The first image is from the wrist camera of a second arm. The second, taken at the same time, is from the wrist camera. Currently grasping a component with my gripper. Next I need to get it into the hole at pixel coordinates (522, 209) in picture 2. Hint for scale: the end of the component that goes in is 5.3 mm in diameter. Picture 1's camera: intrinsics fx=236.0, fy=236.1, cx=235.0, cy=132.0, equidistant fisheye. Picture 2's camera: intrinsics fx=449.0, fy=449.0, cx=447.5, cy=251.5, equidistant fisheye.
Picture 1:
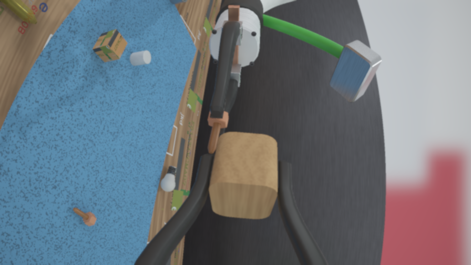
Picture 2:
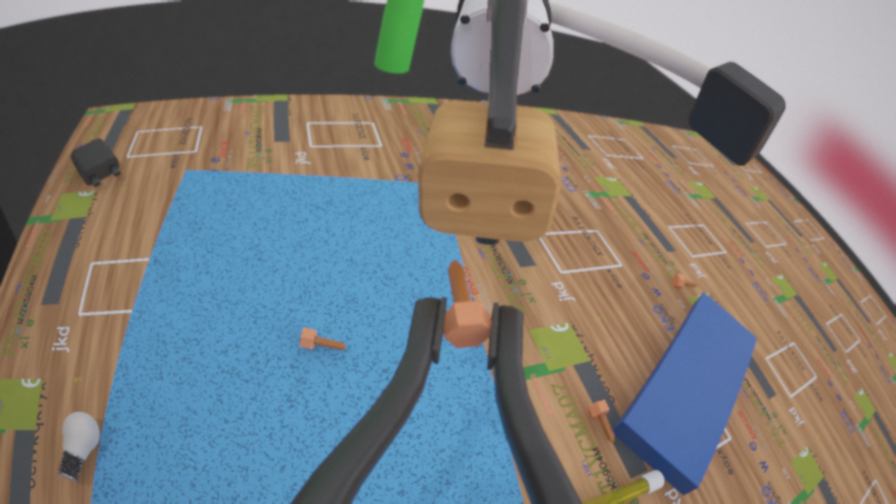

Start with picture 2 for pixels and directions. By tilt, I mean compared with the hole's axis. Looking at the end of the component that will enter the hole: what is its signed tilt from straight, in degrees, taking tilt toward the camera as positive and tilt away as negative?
-3°
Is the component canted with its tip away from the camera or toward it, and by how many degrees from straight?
Tip away from the camera, 3°
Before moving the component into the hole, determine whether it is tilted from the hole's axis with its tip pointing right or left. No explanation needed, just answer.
left
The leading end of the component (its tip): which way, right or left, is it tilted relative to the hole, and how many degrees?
Left, 15°
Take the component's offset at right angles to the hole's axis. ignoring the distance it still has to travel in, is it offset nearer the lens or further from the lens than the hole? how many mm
further from the lens, 20.7 mm
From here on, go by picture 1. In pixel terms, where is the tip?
[210, 152]
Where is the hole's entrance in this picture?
[245, 143]
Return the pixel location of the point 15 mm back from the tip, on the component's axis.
[215, 131]
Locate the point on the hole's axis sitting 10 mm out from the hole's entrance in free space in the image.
[247, 129]
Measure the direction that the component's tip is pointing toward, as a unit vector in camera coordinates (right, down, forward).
[-0.16, 0.88, -0.44]
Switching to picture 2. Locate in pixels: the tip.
[454, 263]
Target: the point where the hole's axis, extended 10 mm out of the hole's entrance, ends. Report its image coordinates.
[522, 233]
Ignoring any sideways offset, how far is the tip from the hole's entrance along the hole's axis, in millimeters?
5.2 mm
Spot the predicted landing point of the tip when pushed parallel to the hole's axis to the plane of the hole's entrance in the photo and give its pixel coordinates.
[456, 251]
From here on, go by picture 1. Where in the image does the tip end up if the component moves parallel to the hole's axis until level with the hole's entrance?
[209, 159]
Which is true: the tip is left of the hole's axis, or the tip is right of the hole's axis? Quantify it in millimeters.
19.1 mm left
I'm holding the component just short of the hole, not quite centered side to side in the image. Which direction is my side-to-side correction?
Rightward.
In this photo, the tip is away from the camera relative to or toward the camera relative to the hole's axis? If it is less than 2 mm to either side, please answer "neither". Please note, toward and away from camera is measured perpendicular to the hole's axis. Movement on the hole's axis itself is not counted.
away
